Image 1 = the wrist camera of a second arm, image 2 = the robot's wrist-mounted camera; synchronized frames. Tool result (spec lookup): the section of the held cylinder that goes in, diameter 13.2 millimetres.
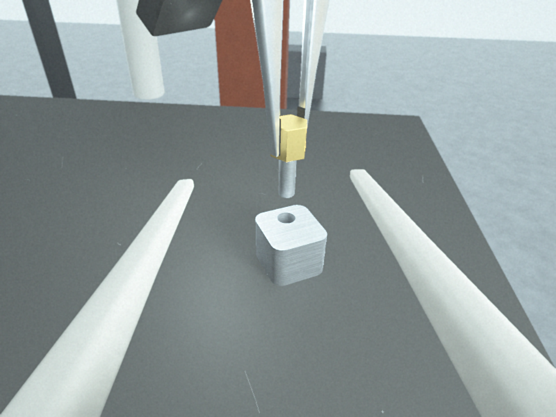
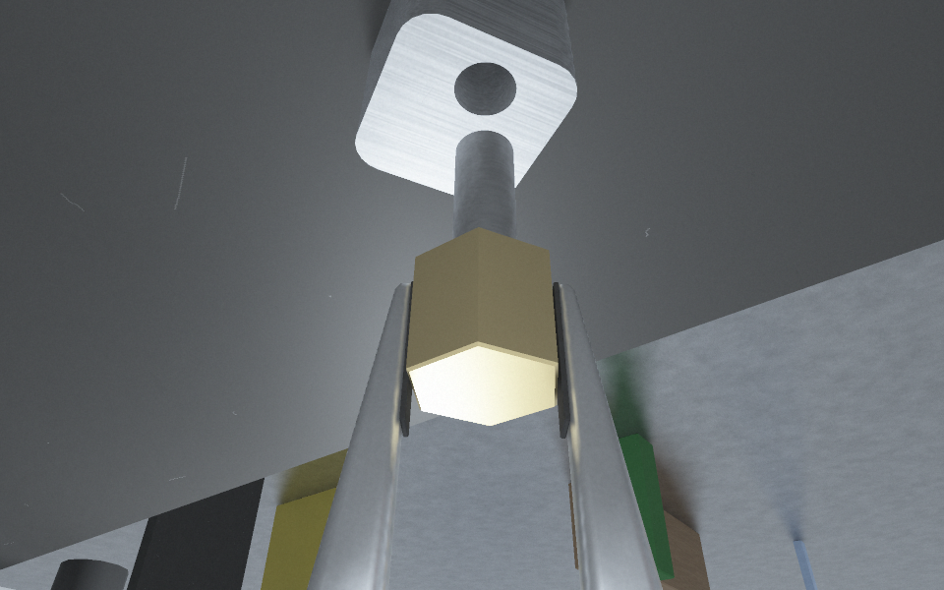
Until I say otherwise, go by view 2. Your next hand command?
It's lined up and straight, so slide it straight in.
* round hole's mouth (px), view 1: (286, 217)
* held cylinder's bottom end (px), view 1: (286, 194)
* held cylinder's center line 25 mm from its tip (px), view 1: (287, 167)
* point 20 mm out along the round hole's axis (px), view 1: (287, 198)
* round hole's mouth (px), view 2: (485, 89)
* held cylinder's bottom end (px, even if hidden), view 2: (484, 150)
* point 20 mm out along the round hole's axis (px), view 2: (485, 141)
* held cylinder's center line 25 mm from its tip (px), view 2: (484, 230)
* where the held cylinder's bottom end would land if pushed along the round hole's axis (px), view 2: (484, 87)
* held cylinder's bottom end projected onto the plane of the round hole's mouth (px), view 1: (285, 217)
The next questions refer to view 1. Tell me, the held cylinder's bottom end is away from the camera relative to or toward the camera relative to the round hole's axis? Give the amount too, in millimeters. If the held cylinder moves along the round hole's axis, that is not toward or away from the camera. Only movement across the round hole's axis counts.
0.3 mm away
